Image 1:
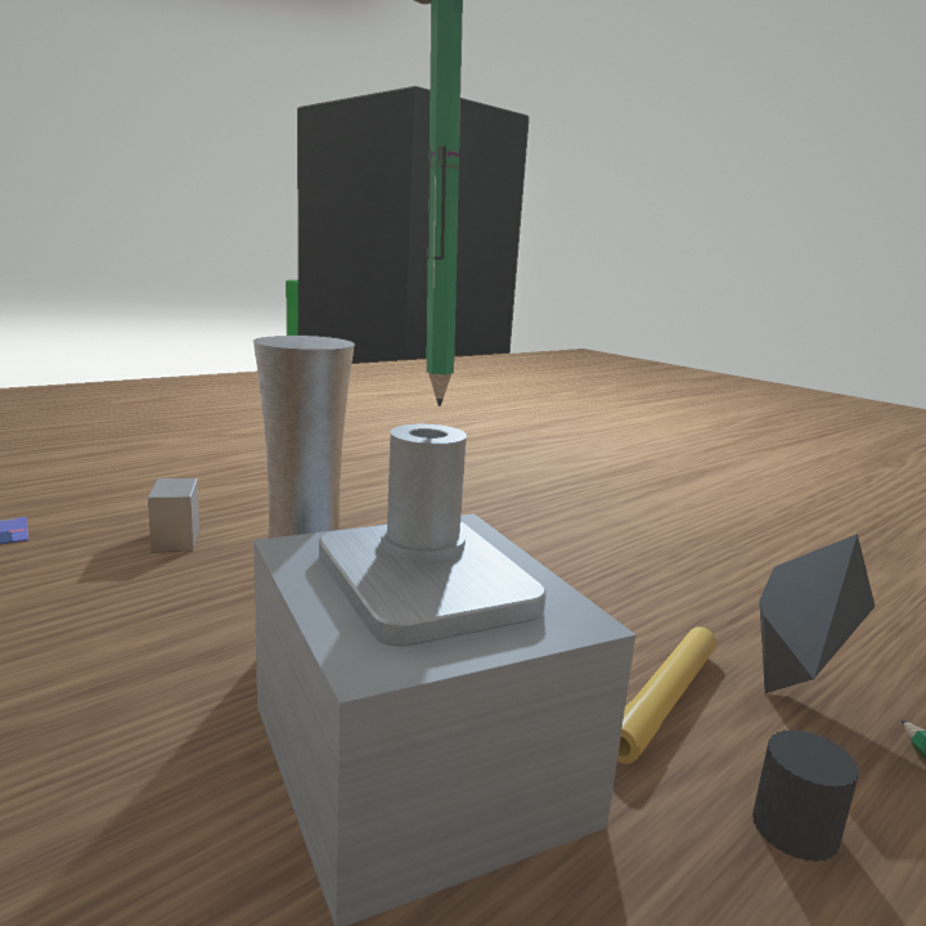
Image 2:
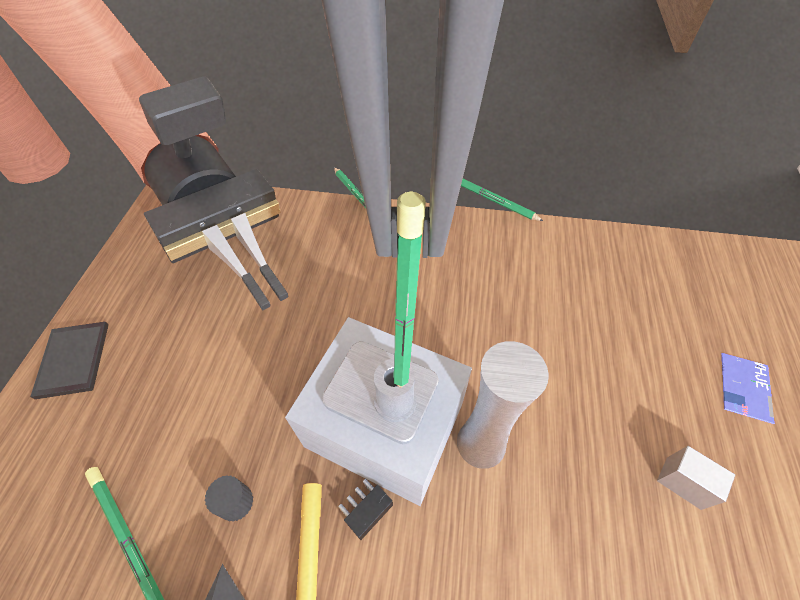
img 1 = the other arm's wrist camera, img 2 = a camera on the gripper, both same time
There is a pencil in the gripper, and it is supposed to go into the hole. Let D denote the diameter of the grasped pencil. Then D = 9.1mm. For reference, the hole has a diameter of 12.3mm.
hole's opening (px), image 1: x=428, y=433
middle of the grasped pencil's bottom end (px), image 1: x=439, y=406
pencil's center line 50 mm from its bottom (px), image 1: x=442, y=249
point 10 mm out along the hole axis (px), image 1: x=430, y=402
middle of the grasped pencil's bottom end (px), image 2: x=400, y=387
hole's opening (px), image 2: x=394, y=377
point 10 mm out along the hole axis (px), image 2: x=393, y=369
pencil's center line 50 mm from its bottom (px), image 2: x=403, y=345
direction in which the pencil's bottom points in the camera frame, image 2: [-0.02, 0.58, 0.81]
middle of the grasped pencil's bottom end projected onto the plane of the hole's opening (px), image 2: x=400, y=392
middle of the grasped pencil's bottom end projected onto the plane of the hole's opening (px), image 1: x=438, y=426
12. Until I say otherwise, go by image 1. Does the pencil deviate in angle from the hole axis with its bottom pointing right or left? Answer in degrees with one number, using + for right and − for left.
2
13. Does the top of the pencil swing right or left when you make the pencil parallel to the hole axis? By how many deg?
right, 2°
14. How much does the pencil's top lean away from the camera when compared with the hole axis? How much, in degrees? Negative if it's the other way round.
1
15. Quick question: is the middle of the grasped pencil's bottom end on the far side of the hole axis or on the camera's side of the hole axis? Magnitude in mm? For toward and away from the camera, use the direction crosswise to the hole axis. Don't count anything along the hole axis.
far side, 9.9 mm
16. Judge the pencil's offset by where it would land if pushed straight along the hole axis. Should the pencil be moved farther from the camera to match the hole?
No
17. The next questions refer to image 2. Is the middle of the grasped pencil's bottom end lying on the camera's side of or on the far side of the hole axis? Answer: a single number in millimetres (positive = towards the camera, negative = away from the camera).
9.8
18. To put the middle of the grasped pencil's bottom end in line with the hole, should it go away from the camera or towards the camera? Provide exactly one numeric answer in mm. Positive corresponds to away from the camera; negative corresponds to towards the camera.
9.8
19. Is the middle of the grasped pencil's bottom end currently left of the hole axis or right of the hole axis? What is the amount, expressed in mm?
right, 3.5 mm
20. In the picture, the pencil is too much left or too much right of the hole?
Too much right
